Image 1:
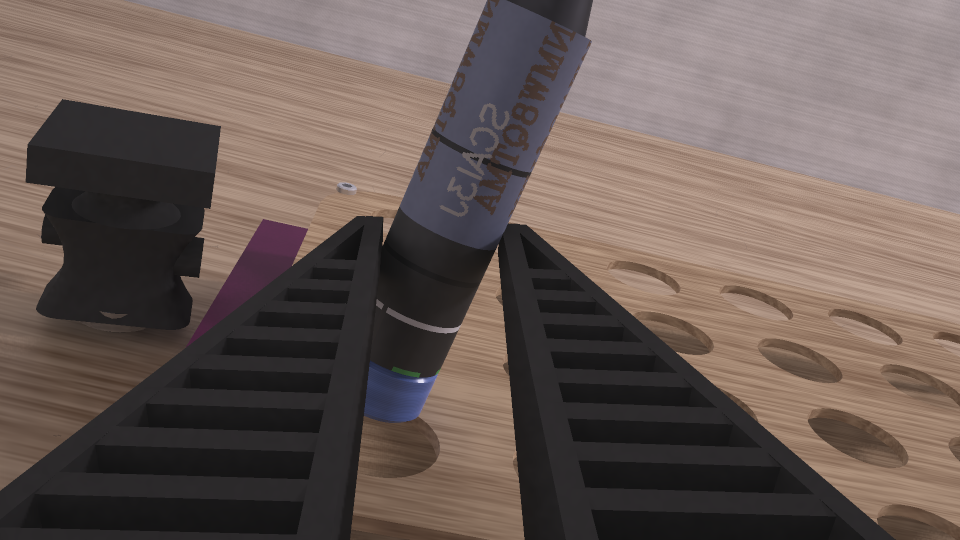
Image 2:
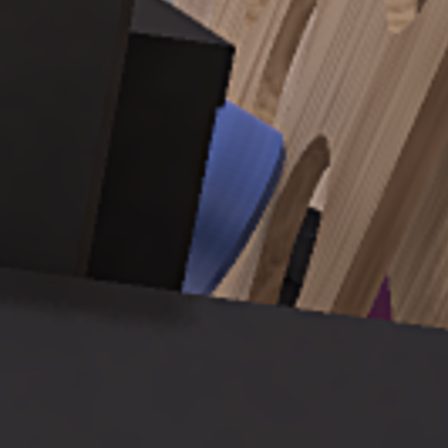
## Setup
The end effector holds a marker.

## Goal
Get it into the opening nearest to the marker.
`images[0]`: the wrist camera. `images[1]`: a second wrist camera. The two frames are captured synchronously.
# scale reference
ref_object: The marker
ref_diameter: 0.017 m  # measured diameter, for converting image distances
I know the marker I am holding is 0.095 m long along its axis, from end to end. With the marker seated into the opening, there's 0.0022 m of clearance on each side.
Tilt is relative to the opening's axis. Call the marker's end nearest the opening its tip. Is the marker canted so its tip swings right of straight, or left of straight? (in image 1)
Left
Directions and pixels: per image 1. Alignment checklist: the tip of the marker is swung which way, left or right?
left
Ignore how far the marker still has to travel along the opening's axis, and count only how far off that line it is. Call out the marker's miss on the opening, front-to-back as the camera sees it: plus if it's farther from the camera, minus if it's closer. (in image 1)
+6.6 mm
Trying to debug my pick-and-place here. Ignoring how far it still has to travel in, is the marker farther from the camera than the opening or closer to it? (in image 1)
Farther
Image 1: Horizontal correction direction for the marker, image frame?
right
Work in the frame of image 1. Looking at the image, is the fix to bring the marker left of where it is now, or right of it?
The fix is to bring it right.
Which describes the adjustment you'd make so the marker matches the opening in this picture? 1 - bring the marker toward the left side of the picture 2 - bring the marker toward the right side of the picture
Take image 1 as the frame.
2
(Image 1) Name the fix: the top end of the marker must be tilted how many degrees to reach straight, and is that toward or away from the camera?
6.2 degrees toward the camera
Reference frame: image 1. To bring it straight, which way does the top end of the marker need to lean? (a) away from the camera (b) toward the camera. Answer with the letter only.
b
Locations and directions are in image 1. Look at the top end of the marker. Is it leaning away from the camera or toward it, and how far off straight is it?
Away from the camera, 6.2 degrees
